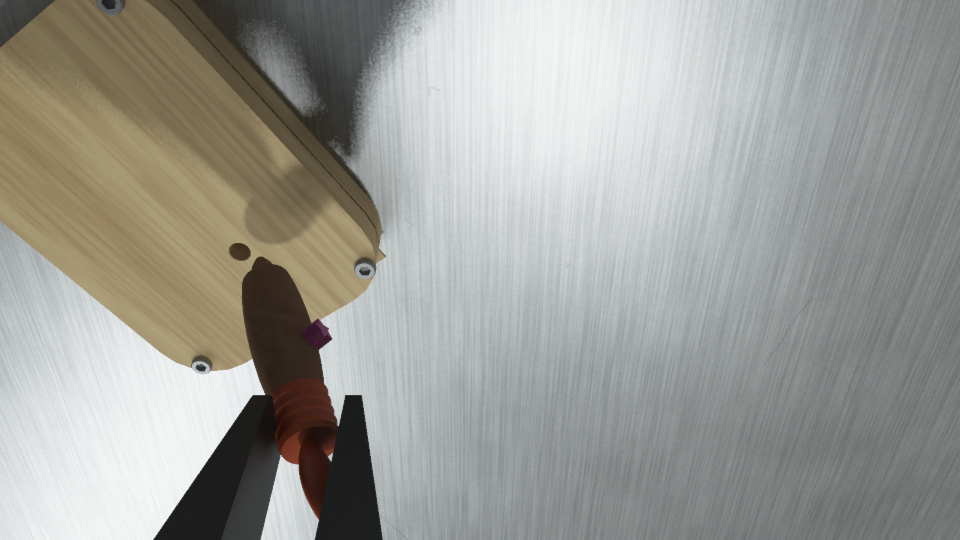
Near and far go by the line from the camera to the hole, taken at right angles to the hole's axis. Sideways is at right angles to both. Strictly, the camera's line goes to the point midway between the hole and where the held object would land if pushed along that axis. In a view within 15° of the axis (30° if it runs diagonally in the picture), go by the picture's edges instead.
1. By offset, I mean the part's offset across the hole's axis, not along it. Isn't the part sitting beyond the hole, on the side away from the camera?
No
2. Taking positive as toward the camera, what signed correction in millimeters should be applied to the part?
-5.2 mm
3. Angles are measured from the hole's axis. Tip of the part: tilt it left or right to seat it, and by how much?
Right by 22°
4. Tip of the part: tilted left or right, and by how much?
Left by 22°
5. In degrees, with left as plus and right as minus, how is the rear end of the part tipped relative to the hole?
-22°
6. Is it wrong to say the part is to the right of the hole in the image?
No
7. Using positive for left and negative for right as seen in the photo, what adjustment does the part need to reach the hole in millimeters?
+4.4 mm
